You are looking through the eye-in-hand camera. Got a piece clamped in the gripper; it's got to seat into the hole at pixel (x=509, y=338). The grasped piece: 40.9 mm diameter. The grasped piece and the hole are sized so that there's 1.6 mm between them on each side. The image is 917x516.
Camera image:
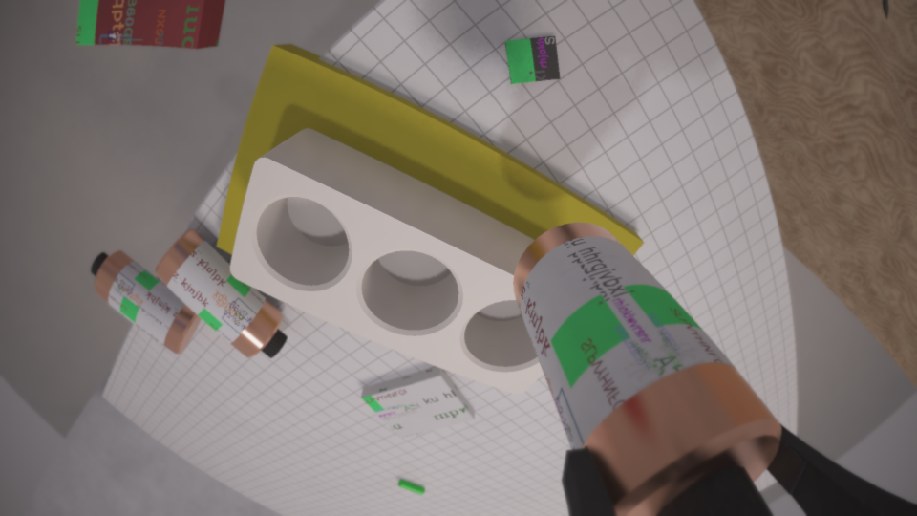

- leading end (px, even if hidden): [568, 274]
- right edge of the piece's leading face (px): [616, 259]
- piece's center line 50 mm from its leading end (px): [630, 372]
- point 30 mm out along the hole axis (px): [516, 385]
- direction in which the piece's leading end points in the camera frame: [-0.10, -0.46, 0.88]
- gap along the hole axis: 28.1 mm
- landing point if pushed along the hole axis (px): [553, 236]
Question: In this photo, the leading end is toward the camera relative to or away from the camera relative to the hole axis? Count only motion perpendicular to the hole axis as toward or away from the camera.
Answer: toward
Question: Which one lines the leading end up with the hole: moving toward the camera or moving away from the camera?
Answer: away
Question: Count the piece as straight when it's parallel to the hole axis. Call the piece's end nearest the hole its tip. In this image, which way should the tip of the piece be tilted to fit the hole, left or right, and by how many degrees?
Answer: Right, 6 degrees
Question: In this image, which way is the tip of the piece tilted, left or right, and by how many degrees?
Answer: Left, 6 degrees
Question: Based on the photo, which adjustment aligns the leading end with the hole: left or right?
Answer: left
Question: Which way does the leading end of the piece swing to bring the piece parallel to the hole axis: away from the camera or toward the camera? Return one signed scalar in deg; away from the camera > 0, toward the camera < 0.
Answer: -2
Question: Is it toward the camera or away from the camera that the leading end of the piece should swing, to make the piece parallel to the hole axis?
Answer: toward
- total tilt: 7°
